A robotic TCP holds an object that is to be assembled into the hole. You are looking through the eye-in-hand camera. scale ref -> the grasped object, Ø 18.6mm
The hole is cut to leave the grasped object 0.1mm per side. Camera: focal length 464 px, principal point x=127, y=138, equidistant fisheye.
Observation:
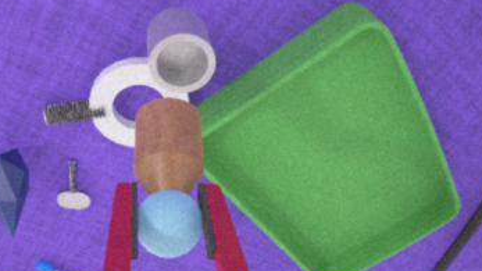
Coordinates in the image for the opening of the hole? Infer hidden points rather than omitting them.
x=182, y=64
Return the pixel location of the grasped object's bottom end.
x=168, y=118
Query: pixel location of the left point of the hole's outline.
x=156, y=67
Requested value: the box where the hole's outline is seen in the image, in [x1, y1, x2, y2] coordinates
[156, 40, 208, 86]
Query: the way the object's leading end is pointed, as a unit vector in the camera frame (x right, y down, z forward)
[0.04, -0.80, 0.60]
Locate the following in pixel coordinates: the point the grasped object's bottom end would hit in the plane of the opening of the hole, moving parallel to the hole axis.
x=161, y=56
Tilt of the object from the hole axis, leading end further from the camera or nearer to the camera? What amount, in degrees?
15° nearer
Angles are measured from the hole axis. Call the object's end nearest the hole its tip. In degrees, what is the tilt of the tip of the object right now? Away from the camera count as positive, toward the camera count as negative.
-15°
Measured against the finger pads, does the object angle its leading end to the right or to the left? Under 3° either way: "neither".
neither
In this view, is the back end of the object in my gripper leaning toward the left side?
Yes
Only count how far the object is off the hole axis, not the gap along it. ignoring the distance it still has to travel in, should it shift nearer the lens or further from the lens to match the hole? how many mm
further from the lens, 4.4 mm
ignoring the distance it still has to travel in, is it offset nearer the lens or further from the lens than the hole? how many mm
nearer the lens, 4.4 mm
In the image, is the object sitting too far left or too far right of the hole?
Left
